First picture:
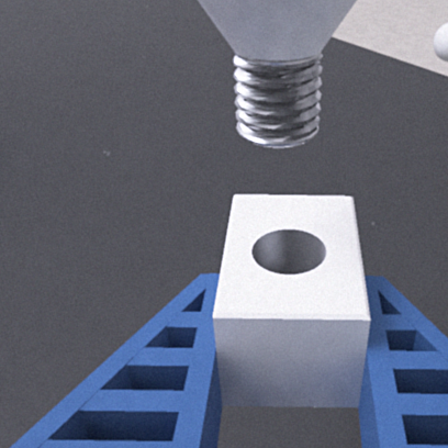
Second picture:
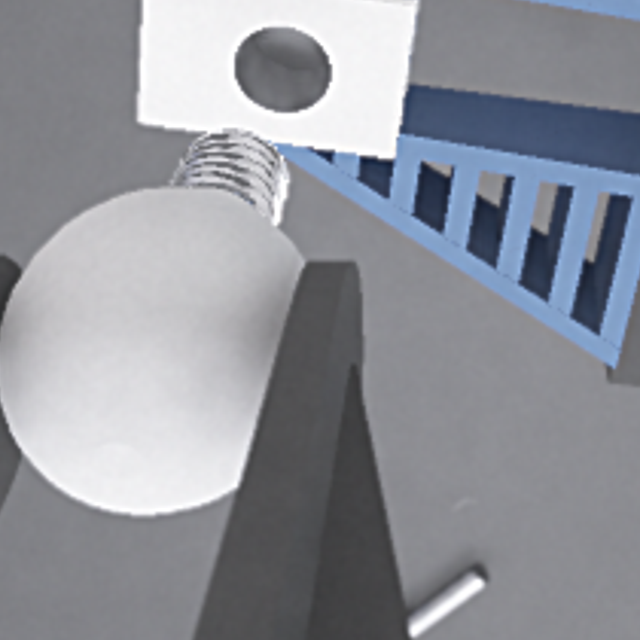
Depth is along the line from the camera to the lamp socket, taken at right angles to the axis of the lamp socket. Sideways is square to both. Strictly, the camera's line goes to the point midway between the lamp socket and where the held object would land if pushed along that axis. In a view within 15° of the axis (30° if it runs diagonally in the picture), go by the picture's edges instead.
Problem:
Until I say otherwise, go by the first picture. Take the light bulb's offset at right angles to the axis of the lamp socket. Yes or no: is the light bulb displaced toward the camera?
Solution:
No
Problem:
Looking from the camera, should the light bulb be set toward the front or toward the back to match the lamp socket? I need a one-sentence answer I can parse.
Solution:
It should be set toward the front.
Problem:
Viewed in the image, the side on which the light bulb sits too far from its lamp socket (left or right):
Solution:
Left
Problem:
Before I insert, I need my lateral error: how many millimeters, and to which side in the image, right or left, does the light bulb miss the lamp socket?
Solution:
2 mm, left
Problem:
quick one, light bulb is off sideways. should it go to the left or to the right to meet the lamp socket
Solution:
to the right
